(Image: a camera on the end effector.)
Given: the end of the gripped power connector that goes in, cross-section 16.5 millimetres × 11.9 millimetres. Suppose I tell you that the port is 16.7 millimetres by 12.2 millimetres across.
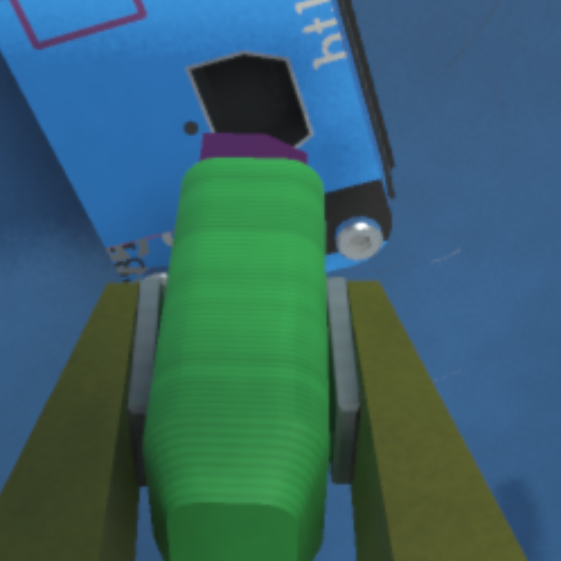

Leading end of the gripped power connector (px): (255, 189)
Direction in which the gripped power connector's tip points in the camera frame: [0.03, -0.67, 0.75]
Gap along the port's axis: 17.9 mm
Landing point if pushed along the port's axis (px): (254, 109)
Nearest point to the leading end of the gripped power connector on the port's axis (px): (255, 190)
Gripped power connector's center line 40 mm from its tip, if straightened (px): (260, 455)

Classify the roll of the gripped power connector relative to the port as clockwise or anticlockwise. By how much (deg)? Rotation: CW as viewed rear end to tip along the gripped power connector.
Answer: Clockwise, 17°

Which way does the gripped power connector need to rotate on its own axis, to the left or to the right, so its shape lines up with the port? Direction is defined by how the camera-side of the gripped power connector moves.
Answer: Left

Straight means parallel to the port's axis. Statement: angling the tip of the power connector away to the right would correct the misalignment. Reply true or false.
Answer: false

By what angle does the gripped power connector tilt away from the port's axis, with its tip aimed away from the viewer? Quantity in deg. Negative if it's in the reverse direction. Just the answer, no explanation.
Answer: -1
